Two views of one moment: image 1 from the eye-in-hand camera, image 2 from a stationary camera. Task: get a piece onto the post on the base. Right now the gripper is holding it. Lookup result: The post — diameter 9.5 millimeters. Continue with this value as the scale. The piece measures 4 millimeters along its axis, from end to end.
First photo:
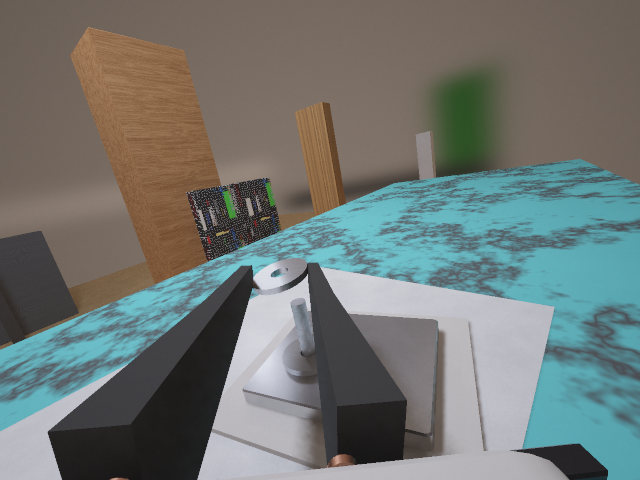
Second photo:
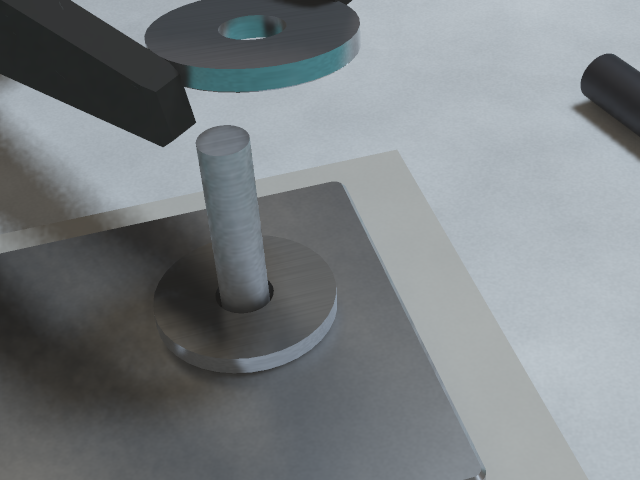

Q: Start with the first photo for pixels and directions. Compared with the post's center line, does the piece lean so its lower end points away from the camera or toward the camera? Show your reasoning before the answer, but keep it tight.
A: If it were straight, the piece would be seen about 70° from end-on
It's seen about 65° from end-on
Its back end leans 70 - 65 = 5° toward the camera, so its lower end points away from the camera
Answer: away
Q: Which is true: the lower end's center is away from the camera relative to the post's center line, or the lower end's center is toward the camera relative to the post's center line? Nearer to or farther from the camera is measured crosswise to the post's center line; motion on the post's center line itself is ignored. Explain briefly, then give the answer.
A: The first photo: lower end at (281,278), post at (297,301)
The second photo: lower end at (254,50), post at (222,140)
Let g be the gap along the axis, d the offset away from the first photo's camera, and s the offset to the right in the first photo
s ≈ -6.4 mm
In the first photo it looks 16.3 mm out along the axis: 0.9 g + 0.44 d + 0.01 s = 16.3
In the second photo it looks 14.2 mm out along the axis: 0.83 g - 0.41 d - 0.38 s = 14.2
Solving: g = 16.2 mm, d = 4.1 mm
Answer: away
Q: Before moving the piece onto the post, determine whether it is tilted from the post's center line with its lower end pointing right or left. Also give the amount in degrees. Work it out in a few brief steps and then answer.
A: Lower end at (281,278)
10 mm back along its center line: (276,264)
If it were straight, that would be at (277,263)
The difference has a component of 2.1 px left
At about 1.67 px/mm, that's 2.1 / 1.67 = 1.3 mm
Its back end leans asin(1.3 / 10) = 7° that way, so its lower end points right
Answer: right, 7°
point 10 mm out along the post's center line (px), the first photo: (294,287)
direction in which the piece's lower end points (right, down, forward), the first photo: [0.28, 0.89, 0.35]
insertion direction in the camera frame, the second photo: [0.07, 0.77, 0.63]
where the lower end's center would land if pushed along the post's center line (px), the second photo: (263,130)
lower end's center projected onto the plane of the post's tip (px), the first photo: (287,301)
